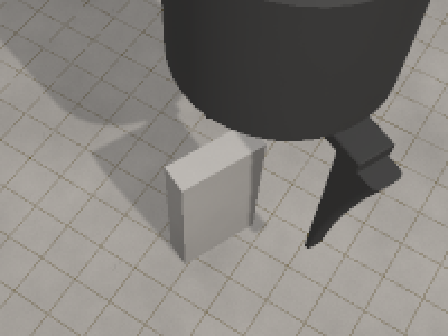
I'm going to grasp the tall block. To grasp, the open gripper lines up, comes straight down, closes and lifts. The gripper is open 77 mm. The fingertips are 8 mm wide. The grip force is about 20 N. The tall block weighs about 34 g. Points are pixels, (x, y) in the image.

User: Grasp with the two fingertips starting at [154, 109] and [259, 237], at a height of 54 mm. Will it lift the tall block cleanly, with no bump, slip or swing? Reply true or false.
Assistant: true
